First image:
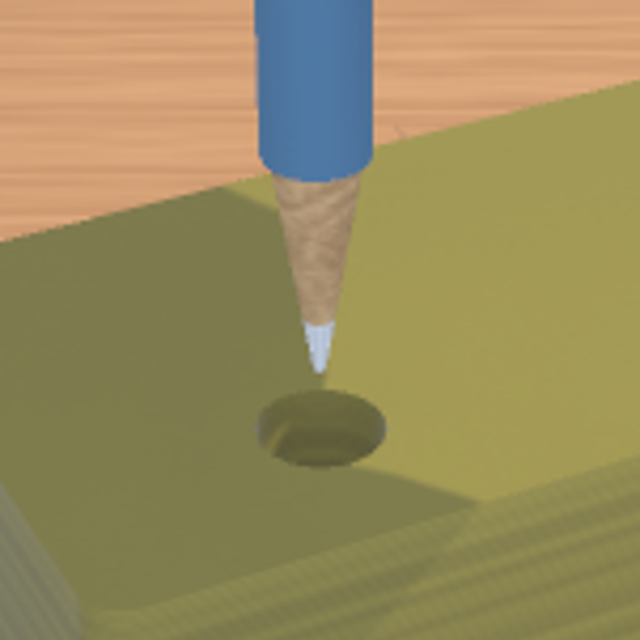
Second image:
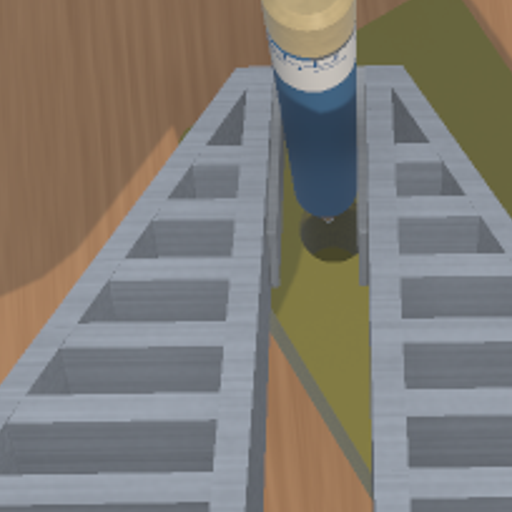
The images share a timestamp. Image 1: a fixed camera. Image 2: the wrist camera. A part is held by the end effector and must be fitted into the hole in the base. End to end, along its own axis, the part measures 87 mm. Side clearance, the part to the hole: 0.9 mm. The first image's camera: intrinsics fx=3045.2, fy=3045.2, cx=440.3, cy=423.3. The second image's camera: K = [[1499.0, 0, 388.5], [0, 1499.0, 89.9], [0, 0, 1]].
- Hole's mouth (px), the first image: [321, 428]
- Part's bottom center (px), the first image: [319, 368]
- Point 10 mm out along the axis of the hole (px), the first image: [320, 315]
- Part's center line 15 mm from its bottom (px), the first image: [316, 193]
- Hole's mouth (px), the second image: [334, 228]
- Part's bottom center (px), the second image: [328, 219]
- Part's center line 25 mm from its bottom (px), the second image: [324, 173]
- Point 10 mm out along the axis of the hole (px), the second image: [334, 212]
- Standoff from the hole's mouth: 6 mm
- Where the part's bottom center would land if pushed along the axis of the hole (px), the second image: [328, 228]
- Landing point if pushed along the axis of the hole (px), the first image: [320, 434]
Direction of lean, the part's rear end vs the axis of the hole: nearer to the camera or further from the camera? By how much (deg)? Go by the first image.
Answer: Nearer, 1°
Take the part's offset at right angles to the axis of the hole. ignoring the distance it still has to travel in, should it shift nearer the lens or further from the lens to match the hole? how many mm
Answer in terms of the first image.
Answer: further from the lens, 1 mm
